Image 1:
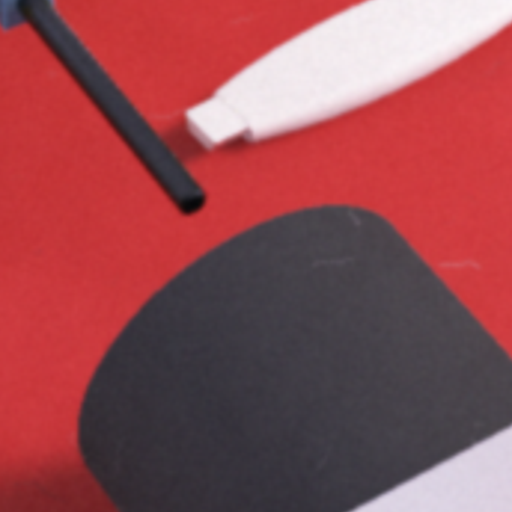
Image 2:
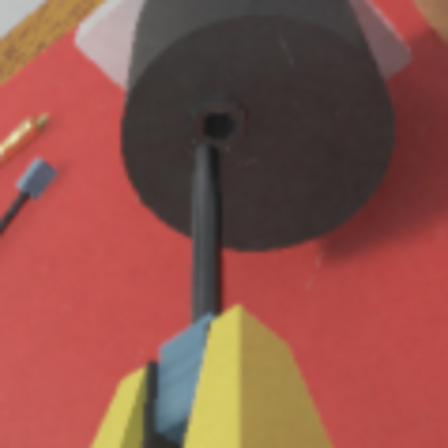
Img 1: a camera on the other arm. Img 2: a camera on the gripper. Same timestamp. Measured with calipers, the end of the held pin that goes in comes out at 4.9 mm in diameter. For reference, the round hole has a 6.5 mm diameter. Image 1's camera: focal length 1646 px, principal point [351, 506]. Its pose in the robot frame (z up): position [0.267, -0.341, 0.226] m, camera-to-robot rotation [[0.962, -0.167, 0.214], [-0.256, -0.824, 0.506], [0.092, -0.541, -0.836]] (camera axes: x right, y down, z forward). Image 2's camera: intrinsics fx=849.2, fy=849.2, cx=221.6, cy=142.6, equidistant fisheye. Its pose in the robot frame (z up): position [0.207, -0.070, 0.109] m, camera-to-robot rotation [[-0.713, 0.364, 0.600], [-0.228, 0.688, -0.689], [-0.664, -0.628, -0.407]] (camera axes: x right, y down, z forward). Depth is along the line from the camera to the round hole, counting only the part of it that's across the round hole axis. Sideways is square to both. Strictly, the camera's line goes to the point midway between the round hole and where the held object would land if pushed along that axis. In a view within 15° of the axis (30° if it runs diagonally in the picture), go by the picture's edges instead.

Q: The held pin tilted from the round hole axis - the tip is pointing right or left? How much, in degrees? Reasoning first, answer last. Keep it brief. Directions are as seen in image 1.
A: Tip at [195, 205]
30 mm back along its center line: [92, 78]
If it were straight, that would be at [92, 80]
The difference has a component of 1.6 px right
At about 6.47 px/mm, that's 1.6 / 6.47 = 0.2 mm
Its back end leans asin(0.2 / 30) = 0° that way
=> 0 deg
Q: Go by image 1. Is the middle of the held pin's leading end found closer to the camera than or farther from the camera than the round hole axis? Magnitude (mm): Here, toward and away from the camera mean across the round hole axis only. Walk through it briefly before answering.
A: Image 1: tip at [195, 205], round hole at [249, 289]
Image 2: tip at [206, 154], round hole at [218, 126]
Let g be the gap along the axis, d the offset away from image 1's camera, and s the offset to the right in image 1
s ≈ 1.8 mm
In image 1 it looks 14.6 mm out along the axis: 0.85 g - 0.53 d = 14.6
In image 2 it looks 4.9 mm out along the axis: 0.51 g + 0.84 d + 0.19 s = 4.9
Solving: g = 14.9 mm, d = -3.6 mm
=> closer, 3.6 mm
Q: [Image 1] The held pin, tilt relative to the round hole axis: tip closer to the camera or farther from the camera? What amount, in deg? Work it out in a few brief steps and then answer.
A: Tip at [195, 205]
30 mm back along its center line: [92, 78]
If it were straight, that would be at [92, 80]
The difference has a component of 1.6 px closer to the camera
At about 4.37 px/mm, that's 1.6 / 4.37 = 0.4 mm
Its back end leans asin(0.4 / 30) = 1° that way, so its tip points farther from the camera
=> farther, 1 deg
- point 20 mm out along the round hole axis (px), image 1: [177, 202]
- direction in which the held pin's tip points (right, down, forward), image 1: [0.57, 0.73, -0.39]
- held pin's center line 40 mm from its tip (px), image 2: [207, 298]
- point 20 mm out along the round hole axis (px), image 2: [221, 182]
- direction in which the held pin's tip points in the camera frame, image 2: [-0.02, -0.51, 0.86]
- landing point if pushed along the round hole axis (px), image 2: [205, 114]
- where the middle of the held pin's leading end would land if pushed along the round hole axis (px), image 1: [250, 271]
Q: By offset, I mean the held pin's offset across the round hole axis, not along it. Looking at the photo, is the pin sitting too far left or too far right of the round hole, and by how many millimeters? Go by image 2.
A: Too far left, 2.6 mm
